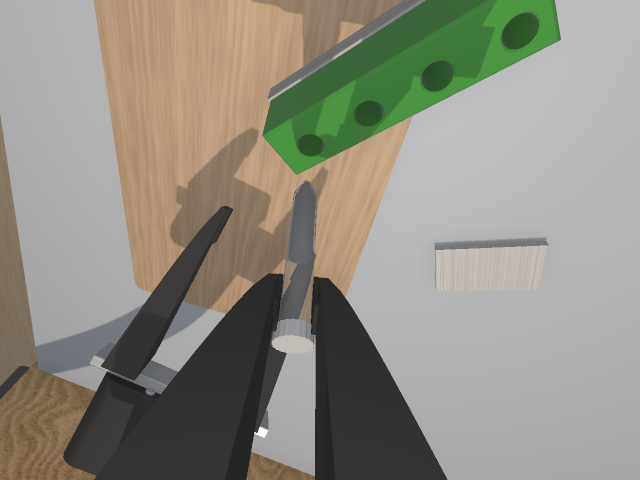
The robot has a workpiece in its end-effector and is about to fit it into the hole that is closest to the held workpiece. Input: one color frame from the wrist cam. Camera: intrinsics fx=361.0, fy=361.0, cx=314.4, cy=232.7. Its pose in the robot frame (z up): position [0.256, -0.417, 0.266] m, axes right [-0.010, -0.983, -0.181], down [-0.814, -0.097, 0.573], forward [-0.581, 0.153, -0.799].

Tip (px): [306, 182]
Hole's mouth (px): [310, 146]
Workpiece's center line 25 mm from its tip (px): [303, 217]
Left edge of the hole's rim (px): [297, 145]
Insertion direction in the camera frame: [0.04, -0.74, 0.67]
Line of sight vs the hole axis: 35°
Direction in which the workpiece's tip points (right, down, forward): [0.04, -0.74, 0.67]
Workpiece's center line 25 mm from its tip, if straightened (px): [303, 217]
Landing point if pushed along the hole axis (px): [310, 144]

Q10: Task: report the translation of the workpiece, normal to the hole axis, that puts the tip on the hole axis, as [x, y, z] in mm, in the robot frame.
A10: [-1.1, -0.1, -0.3]

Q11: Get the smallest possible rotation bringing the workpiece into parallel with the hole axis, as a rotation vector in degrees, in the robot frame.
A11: [0, 0, 0]

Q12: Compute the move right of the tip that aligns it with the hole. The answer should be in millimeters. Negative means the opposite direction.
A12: 0

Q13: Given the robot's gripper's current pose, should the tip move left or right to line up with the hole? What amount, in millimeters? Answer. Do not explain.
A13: 0 mm

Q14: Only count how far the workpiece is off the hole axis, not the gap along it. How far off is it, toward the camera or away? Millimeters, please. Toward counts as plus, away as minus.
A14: +1 mm

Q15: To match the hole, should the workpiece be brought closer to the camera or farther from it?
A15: Farther
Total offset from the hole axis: 1 mm
